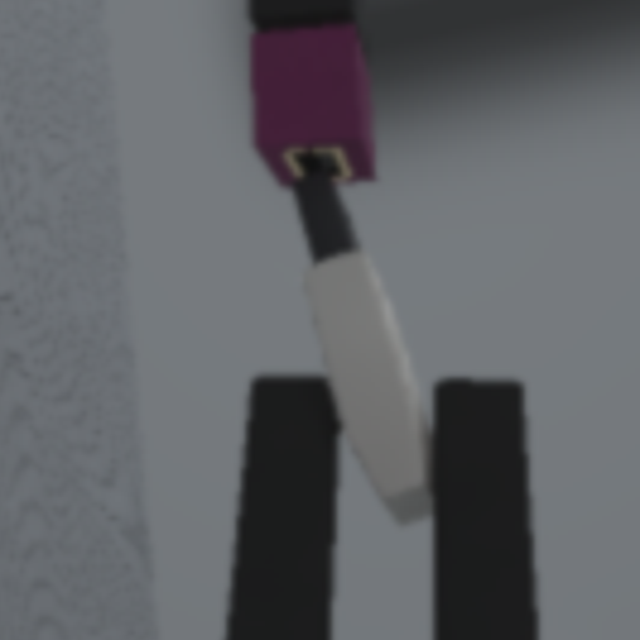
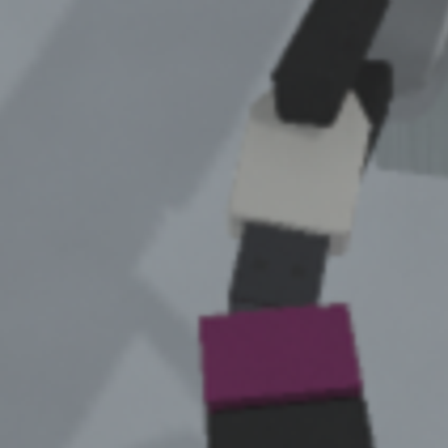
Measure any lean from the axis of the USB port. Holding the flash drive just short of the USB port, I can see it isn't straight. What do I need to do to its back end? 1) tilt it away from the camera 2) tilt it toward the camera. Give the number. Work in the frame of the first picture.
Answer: 1
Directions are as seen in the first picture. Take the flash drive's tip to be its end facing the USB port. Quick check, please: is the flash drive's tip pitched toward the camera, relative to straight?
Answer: No
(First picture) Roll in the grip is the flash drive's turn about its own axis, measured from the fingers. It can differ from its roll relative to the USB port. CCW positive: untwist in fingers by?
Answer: -11.2°
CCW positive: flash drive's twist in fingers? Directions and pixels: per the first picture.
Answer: +11.2°
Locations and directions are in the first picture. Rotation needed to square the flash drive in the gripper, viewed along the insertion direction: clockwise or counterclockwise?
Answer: Clockwise
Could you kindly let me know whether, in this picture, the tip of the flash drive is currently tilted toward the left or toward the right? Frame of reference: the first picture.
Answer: The tip is tilted toward the left.
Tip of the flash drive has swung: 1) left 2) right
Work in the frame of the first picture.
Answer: 1
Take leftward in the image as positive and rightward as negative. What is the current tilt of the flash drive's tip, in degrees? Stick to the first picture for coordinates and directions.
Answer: 11.4°
